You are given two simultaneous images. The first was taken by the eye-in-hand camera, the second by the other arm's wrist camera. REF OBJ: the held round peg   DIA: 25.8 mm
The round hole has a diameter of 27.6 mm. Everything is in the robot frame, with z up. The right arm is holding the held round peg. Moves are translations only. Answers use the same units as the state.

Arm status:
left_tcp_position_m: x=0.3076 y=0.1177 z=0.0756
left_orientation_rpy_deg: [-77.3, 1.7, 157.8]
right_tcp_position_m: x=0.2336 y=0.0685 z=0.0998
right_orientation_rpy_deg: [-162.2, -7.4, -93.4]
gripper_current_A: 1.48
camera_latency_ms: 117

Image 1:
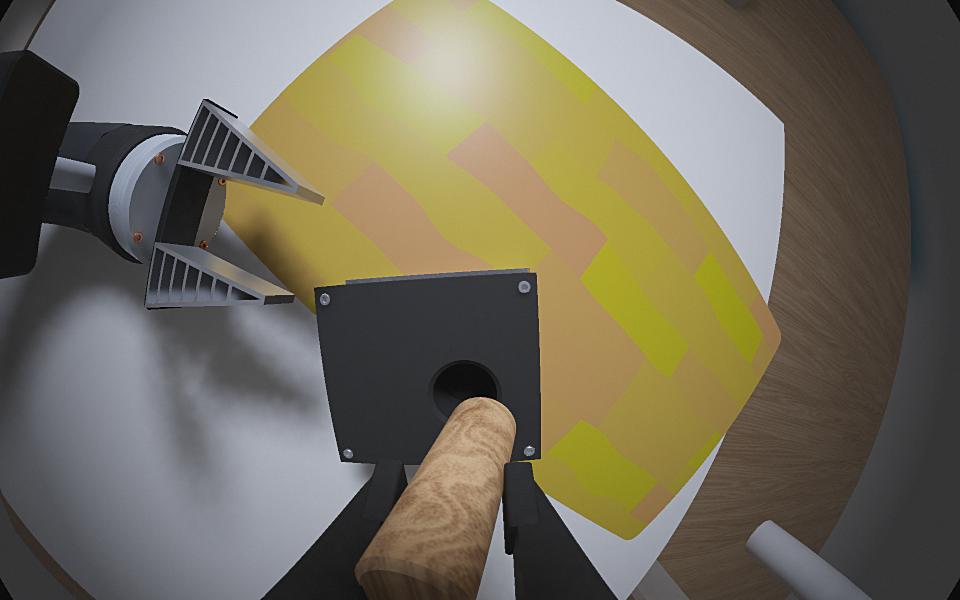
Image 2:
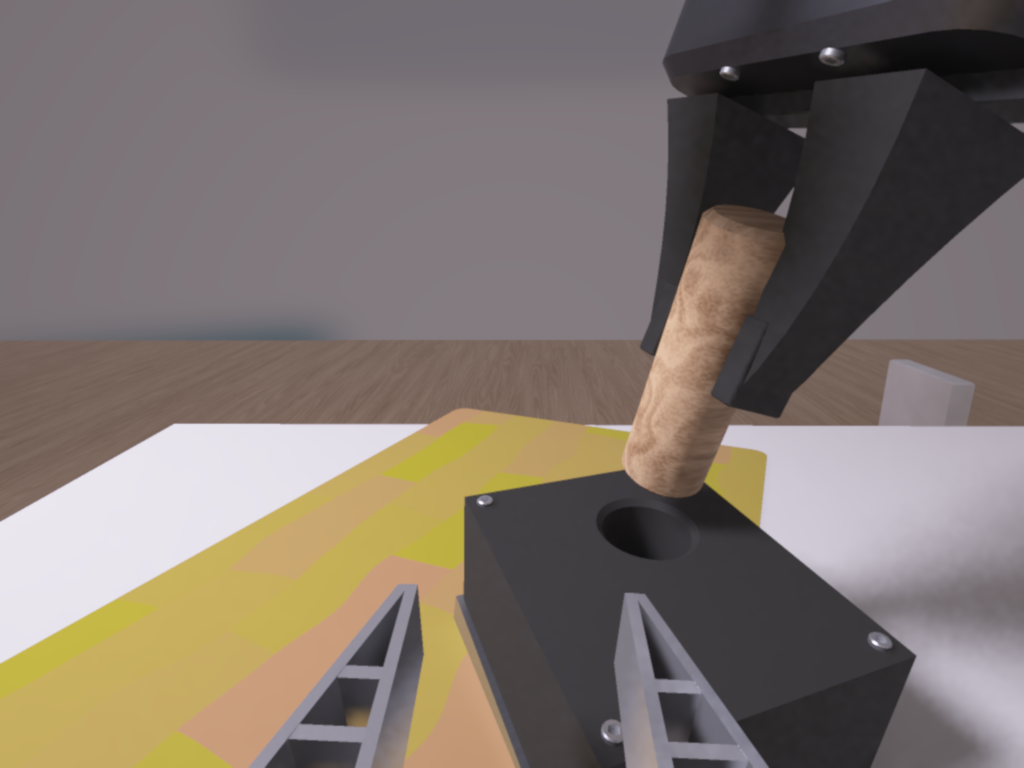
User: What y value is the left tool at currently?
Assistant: 0.1177
